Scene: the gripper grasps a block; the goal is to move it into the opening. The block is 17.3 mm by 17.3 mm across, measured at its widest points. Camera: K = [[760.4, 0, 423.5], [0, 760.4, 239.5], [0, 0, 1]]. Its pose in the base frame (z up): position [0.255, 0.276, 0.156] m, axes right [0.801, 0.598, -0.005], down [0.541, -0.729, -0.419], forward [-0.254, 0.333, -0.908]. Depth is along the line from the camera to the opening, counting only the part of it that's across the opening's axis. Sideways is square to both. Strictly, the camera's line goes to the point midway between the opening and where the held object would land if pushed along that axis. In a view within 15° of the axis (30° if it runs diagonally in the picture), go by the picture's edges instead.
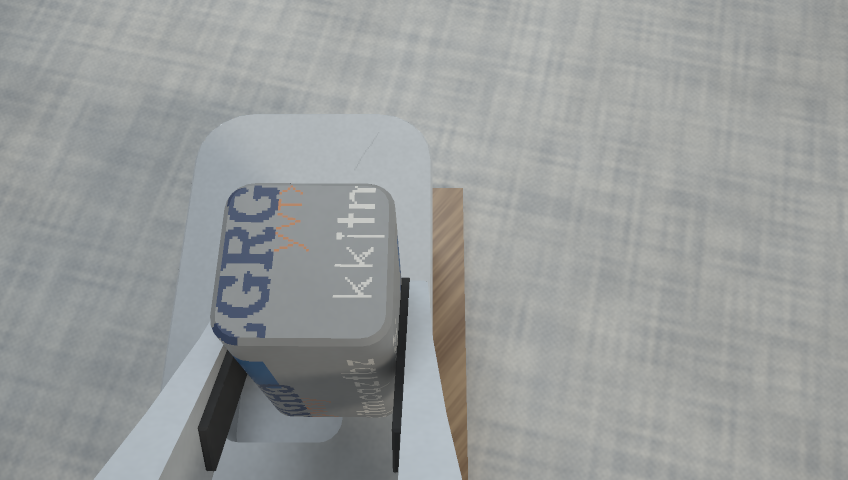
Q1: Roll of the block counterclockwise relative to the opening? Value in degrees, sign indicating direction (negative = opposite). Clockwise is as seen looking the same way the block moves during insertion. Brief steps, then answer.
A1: Across its leading end, its midline runs from [281, 353] to [399, 354]
Matched to the opening, that would run from [281, 353] to [399, 354]
So it's rolled about 0°
Answer: 0
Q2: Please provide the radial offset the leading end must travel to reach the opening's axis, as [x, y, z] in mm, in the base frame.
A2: [-7.5, -6.3, 0.0]
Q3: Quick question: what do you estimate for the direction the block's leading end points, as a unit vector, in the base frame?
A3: [0.00, 0.00, -1.00]
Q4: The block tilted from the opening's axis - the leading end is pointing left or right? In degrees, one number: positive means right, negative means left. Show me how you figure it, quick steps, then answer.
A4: Leading end at [340, 354]
30 mm back along its center line: [308, 269]
If it were straight, that would be at [308, 269]
The difference has a component of 0.0 px left
At about 10.07 px/mm, that's 0.0 / 10.07 = 0.0 mm
Its upper end leans asin(0.0 / 30) = 0° that way
Answer: 0
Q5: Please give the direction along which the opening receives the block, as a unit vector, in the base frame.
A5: [0.00, 0.00, -1.00]
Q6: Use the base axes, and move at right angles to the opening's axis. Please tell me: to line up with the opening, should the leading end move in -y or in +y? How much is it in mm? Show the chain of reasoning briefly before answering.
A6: Move right ≈ -8.8 mm, along [0.39, 0.92, 0.00]
Move away from the camera ≈ 4.4 mm, along [-0.92, 0.39, 0.00]
y: -8.8 × 0.92 + 4.4 × 0.39 = -6.4 mm
Answer: -y, 6.4 mm
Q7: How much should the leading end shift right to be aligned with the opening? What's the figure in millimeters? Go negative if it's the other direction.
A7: -8.8
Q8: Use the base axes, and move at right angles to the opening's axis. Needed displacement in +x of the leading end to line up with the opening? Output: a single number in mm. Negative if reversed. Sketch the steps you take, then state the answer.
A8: Move right ≈ -8.8 mm, along [0.39, 0.92, 0.00]
Move away from the camera ≈ 4.4 mm, along [-0.92, 0.39, 0.00]
x: -8.8 × 0.39 + 4.4 × -0.92 = -7.5 mm
Answer: -7.5
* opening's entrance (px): [283, 380]
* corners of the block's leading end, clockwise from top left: [286, 298], [400, 299], [397, 413], [276, 412]
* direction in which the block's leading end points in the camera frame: [0.00, 0.42, 0.91]
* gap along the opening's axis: 11.8 mm
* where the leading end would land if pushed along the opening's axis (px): [348, 376]
